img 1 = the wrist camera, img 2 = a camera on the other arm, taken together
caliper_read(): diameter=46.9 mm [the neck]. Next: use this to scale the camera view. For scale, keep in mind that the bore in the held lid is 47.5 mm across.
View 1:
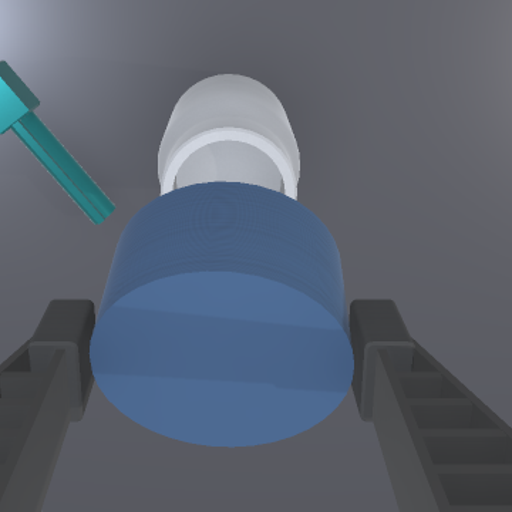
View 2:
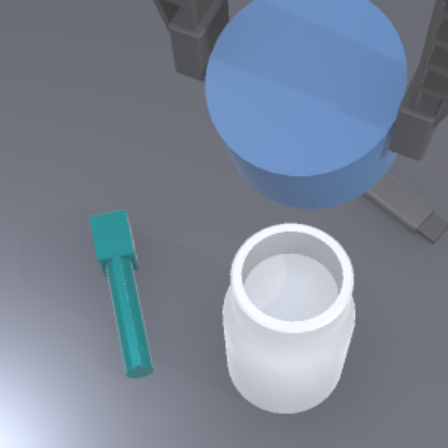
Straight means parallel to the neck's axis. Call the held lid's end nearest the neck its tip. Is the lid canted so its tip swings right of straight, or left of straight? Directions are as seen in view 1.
Right
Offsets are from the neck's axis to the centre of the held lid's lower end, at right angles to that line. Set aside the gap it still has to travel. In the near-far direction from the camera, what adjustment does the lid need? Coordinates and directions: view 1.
Move it farther from the camera.
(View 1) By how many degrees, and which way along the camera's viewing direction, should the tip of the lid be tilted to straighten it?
18° away from the camera
